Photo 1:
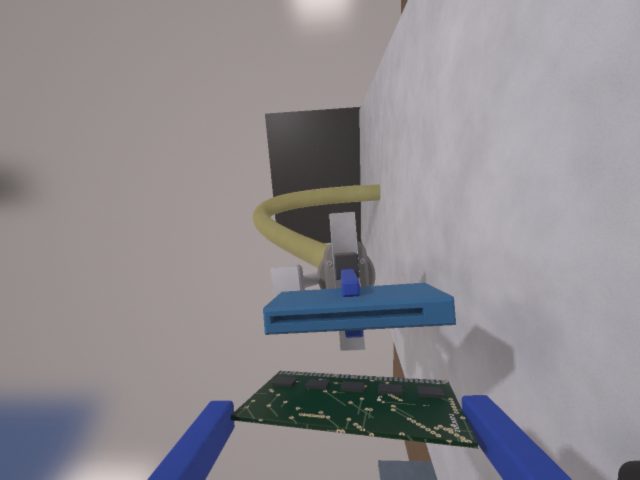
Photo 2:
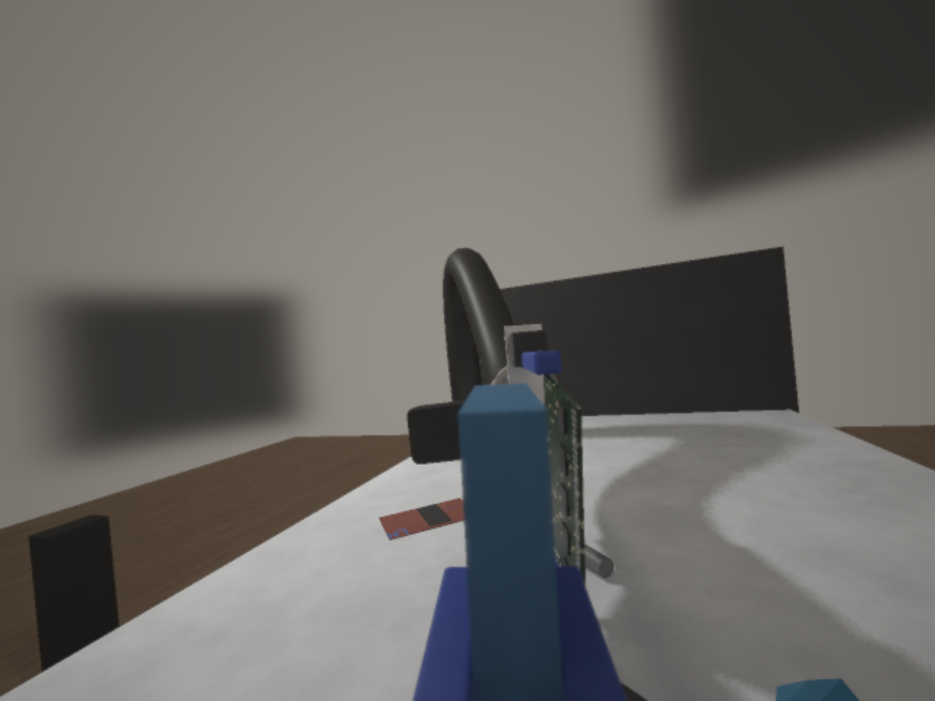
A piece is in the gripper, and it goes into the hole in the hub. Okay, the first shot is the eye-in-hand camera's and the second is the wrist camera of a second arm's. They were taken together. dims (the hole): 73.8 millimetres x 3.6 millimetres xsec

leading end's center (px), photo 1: (357, 376)
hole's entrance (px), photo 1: (345, 316)
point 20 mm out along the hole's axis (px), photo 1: (346, 329)
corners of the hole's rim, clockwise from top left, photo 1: (269, 316), (423, 307), (424, 315), (270, 324)
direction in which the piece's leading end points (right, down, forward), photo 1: [0.26, 0.09, 0.96]
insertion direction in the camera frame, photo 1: [0.08, 0.00, 1.00]
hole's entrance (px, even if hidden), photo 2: (505, 536)
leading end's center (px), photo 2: (581, 524)
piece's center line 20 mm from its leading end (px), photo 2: (563, 488)
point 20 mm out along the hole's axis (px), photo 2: (504, 506)
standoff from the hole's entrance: 14.0 mm
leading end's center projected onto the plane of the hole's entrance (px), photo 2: (593, 547)
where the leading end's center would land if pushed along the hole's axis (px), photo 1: (355, 362)
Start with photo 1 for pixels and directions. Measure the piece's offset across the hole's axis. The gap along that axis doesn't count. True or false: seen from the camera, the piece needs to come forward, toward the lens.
True
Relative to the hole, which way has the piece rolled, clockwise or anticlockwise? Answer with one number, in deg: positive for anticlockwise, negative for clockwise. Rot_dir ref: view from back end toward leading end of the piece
-1
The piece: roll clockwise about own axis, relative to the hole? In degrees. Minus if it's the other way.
1
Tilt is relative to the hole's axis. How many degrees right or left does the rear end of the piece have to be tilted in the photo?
10° right.
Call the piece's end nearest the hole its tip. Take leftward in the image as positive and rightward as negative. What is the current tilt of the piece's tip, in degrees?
-10°
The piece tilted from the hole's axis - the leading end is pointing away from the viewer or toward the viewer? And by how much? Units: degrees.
7 deg away
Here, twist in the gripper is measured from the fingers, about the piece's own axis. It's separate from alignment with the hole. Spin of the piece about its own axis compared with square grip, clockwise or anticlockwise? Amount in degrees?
1 deg clockwise
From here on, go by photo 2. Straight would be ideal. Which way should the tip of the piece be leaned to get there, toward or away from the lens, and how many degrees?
Toward the lens, 12°
